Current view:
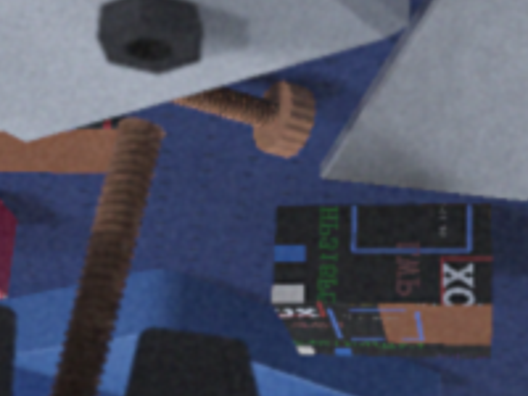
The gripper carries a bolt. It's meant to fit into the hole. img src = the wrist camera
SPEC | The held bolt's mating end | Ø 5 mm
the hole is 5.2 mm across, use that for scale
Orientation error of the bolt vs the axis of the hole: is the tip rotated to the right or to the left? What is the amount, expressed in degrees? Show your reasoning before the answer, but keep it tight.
Tip at [142, 127]
20 mm back along its center line: [95, 310]
If it were straight, that would be at [124, 314]
The difference has a component of 29.6 px to the left
At about 10.23 px/mm, that's 29.6 / 10.23 = 2.9 mm
Its tail end leans asin(2.9 / 20) = 8° that way, so its tip points to the right
Final answer: right, 8 degrees

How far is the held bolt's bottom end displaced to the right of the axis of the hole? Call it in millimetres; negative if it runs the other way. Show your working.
Tip at [142, 127], hole at [149, 49]
Gap along the axis ≈ 9.0 mm
Pushed straight in, it lands at [149, 49]
Its miss has a component of 0.1 px to the right
Scale that way ≈ 9.46 px/mm
Offset = 0.1 / 9.46 = 0.0 mm
Final answer: 0.0
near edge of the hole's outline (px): [150, 38]
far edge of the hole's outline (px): [148, 61]
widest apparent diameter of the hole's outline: 49 px
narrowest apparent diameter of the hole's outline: 23 px
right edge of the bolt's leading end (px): [165, 132]
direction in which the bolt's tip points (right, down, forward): [0.25, -0.92, 0.30]
